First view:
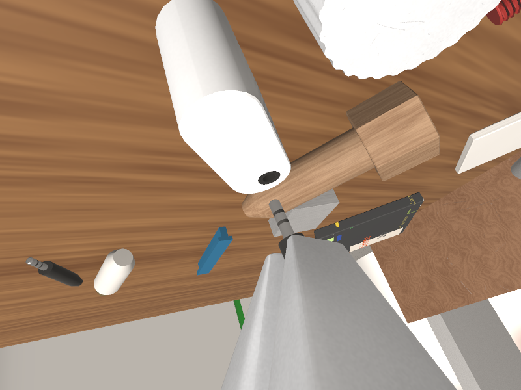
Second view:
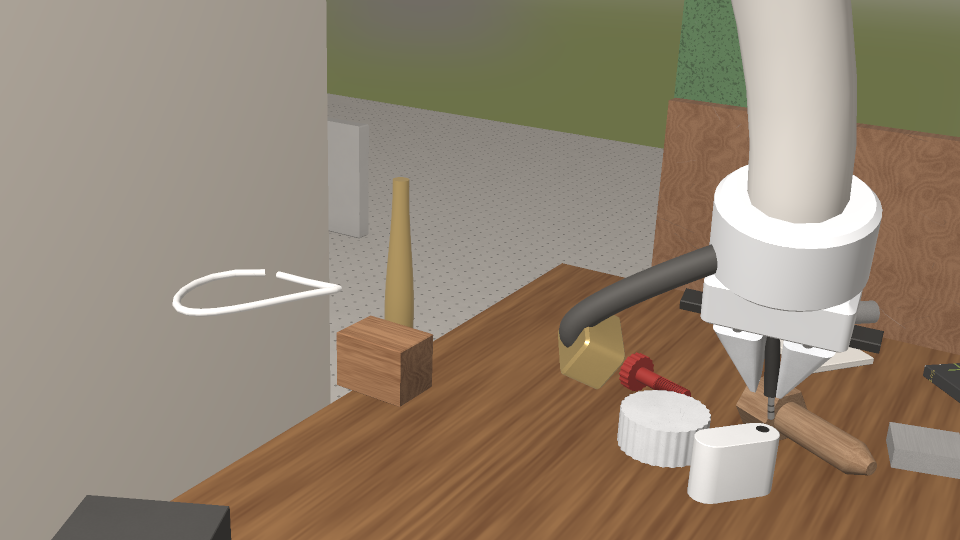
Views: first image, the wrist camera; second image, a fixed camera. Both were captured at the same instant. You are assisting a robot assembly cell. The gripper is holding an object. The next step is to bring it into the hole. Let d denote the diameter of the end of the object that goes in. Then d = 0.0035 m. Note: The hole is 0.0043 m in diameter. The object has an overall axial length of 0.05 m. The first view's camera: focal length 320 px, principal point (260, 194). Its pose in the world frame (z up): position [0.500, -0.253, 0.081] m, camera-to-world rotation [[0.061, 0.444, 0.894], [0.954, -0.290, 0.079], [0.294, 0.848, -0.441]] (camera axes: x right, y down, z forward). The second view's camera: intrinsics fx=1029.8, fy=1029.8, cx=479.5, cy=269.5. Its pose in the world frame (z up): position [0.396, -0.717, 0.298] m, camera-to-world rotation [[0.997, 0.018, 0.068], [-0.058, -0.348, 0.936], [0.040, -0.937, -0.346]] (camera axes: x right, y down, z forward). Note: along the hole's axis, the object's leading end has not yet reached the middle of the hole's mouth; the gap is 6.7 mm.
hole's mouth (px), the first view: (269, 177)
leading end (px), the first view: (273, 201)
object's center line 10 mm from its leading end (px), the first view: (285, 228)
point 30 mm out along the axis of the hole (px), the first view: (303, 270)
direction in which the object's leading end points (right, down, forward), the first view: [-0.34, -0.78, 0.52]
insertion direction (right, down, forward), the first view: [-0.29, -0.85, 0.44]
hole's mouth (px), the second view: (762, 429)
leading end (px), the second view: (770, 418)
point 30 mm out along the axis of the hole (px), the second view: (770, 378)
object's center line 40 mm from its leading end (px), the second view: (772, 348)
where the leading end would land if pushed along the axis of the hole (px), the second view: (769, 429)
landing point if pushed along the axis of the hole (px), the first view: (266, 183)
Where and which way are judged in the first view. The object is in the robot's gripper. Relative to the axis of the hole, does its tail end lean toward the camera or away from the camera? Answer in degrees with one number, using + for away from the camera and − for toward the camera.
-5
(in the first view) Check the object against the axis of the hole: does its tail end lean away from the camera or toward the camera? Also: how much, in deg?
toward, 5°
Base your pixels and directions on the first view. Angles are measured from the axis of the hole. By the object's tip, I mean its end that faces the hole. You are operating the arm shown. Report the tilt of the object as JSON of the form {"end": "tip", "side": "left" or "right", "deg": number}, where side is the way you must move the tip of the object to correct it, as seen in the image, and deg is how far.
{"end": "tip", "side": "right", "deg": 4}
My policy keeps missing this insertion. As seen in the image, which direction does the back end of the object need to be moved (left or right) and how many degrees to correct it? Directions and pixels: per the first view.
Left, 4 degrees
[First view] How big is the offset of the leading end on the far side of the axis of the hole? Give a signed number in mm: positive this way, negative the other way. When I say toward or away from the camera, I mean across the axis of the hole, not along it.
3.0
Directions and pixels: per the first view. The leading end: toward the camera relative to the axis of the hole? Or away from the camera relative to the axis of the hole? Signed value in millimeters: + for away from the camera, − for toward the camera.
3.0
